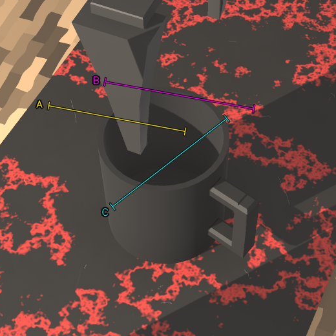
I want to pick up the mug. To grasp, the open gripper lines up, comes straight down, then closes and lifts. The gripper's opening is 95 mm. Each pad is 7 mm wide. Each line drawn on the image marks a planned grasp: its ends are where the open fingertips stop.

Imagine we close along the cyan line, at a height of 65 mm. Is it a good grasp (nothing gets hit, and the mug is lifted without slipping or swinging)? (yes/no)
yes
